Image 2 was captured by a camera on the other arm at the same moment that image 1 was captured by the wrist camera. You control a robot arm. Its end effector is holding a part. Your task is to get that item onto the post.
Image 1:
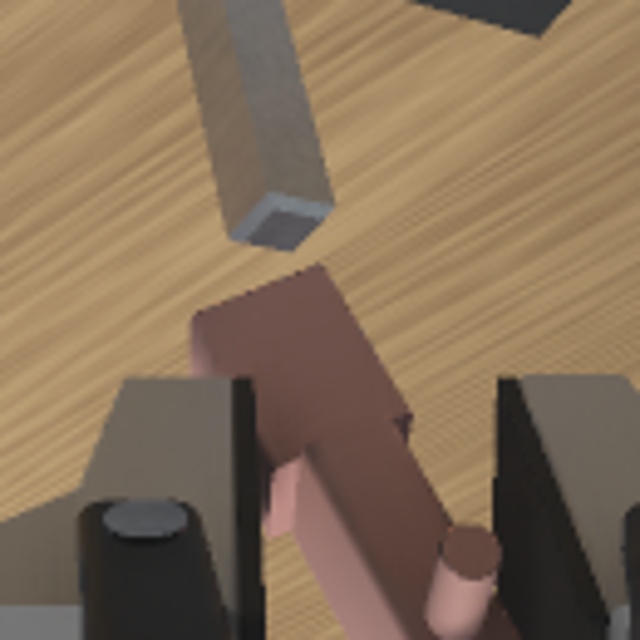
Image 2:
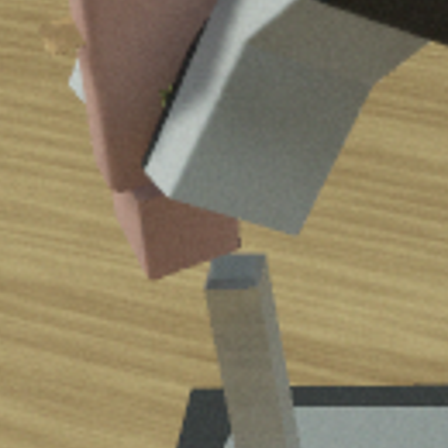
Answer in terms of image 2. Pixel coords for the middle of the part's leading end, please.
(177, 231)
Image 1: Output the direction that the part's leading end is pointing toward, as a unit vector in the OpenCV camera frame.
[-0.42, -0.70, 0.58]
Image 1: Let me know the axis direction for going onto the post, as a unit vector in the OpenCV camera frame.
[-0.16, -0.75, 0.64]
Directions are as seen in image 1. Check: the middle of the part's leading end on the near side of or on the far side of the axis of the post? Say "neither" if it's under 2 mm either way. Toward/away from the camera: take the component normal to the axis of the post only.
far side
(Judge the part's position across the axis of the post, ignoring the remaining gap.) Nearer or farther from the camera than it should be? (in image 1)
farther
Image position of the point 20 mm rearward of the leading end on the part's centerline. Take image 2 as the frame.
(162, 106)
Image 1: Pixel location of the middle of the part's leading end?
(254, 324)
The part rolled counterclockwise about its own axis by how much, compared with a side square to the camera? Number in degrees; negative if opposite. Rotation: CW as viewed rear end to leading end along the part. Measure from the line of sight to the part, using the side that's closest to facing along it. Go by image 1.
-16
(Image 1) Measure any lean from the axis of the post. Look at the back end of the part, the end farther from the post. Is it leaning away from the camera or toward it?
Away
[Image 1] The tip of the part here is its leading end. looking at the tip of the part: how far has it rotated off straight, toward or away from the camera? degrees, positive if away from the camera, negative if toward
-3°
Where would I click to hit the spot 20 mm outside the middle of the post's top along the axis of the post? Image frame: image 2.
(205, 112)
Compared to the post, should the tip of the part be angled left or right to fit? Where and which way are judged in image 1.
Right.
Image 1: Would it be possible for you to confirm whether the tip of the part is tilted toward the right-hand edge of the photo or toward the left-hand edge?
It is tilted toward the left-hand edge.
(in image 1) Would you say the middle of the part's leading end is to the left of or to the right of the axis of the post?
left
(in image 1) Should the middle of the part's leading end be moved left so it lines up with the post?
no
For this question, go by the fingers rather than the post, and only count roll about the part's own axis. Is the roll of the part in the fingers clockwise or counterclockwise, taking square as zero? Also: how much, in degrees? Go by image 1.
clockwise, 1 deg
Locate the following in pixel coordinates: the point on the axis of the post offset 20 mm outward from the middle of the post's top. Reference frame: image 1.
(341, 476)
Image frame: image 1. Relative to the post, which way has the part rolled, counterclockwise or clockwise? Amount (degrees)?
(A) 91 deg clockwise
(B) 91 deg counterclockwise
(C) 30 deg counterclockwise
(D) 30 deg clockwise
C
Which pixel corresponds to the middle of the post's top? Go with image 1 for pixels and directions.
(283, 231)
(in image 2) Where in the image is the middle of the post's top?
(234, 265)
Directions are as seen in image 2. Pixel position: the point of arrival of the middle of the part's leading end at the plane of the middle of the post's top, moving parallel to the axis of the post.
(184, 265)
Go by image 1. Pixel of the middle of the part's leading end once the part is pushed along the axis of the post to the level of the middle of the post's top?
(243, 272)
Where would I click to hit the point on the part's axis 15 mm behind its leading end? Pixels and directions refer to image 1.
(350, 496)
